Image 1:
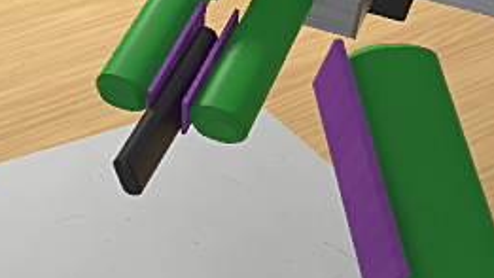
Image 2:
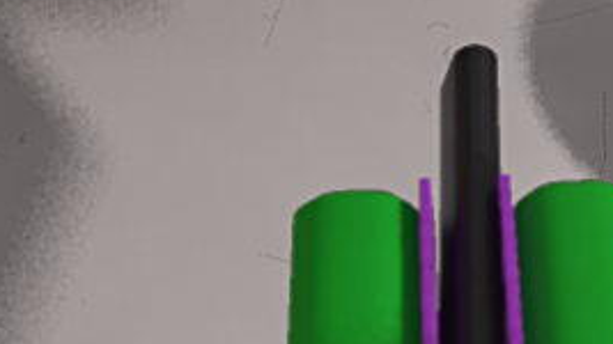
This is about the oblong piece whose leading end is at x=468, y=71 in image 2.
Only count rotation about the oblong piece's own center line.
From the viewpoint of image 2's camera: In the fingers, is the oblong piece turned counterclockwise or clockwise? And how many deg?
clockwise, 17°
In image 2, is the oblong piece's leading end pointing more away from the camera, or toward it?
away
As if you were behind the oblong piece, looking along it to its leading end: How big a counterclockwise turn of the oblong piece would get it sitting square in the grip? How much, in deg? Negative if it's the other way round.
17
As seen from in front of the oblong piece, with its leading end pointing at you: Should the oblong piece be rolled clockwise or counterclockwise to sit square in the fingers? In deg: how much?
clockwise, 17°
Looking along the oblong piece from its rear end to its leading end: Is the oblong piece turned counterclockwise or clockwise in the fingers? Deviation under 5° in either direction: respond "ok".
clockwise
